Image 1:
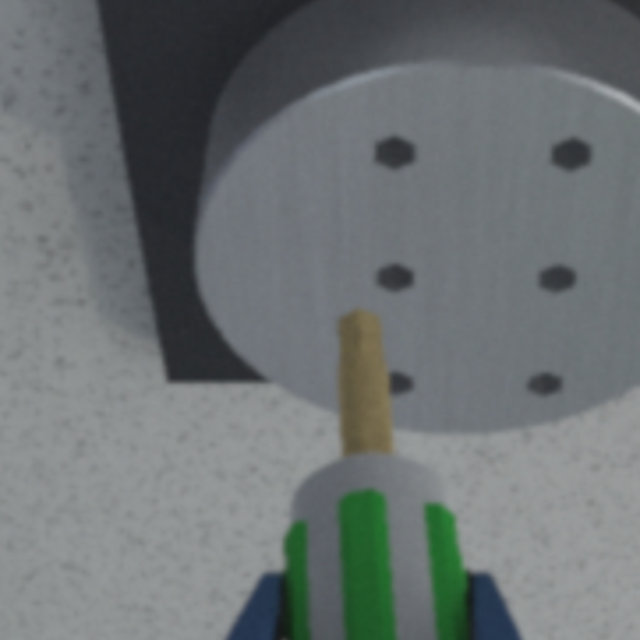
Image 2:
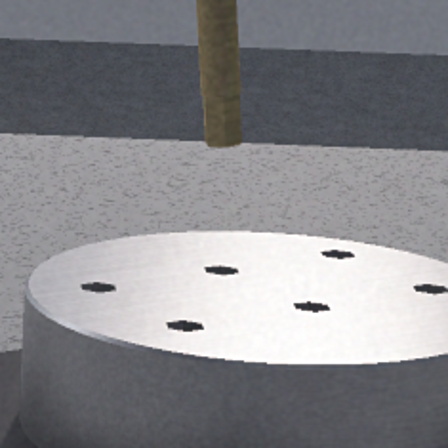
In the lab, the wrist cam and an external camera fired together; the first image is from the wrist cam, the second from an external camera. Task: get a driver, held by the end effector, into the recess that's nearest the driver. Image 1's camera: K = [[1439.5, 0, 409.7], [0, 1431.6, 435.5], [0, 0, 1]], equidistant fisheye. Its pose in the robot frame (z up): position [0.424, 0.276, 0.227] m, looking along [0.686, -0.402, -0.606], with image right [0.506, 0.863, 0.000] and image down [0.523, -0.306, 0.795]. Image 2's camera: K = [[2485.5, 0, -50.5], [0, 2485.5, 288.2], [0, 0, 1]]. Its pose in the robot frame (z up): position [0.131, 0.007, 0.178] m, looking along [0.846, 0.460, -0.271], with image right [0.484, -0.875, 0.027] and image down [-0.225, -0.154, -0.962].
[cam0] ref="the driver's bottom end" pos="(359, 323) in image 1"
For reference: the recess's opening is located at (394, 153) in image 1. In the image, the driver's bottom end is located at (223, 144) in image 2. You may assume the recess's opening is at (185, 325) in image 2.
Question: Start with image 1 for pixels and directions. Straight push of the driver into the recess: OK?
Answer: No. Tilt the driver's tail end 4° to the left and 5° away from the viewer, pivoting on its tip. Move the driver 5 mm to the right and 3 mm toward the viewer. Then slide it straight in.
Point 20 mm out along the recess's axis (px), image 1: (393, 233)
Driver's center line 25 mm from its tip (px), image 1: (367, 441)
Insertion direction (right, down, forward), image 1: [0.00, -0.80, 0.61]
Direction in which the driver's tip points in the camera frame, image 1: [-0.07, -0.74, 0.67]
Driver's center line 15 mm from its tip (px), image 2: (219, 67)
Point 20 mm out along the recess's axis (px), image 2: (190, 227)
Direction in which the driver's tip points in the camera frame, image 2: [0.08, 0.96, 0.25]
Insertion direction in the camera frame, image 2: [-0.03, 0.96, 0.27]
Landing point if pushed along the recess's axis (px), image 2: (212, 331)
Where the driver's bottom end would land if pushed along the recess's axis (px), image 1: (364, 165)
